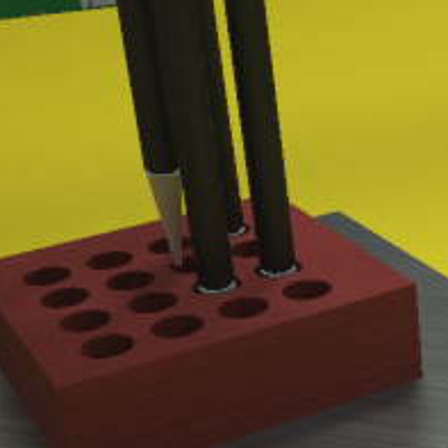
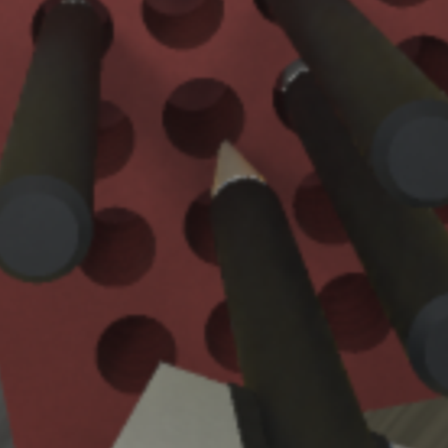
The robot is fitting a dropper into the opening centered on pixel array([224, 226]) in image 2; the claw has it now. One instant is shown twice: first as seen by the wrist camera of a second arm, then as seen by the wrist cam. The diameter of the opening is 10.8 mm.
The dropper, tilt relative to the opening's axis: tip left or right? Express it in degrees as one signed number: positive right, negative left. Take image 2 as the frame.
0
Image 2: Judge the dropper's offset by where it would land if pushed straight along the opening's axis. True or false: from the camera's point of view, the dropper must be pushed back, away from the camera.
True
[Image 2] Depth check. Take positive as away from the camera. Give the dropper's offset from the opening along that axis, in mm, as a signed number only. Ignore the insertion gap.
-11
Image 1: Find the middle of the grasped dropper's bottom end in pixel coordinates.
[178, 263]
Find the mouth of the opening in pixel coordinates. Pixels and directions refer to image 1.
[130, 280]
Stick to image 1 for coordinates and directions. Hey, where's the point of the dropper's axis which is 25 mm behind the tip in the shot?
[161, 155]
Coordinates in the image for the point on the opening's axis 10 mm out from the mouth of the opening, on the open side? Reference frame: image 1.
[122, 238]
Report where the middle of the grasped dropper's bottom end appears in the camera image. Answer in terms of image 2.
[226, 147]
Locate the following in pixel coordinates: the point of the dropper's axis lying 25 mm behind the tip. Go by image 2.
[248, 222]
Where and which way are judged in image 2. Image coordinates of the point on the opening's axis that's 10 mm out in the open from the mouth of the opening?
[232, 258]
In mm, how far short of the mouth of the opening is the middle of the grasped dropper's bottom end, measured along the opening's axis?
2 mm
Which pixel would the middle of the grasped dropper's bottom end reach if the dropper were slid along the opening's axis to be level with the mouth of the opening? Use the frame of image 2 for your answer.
[224, 142]
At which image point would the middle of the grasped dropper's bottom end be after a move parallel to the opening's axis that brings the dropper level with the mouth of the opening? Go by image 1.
[180, 271]
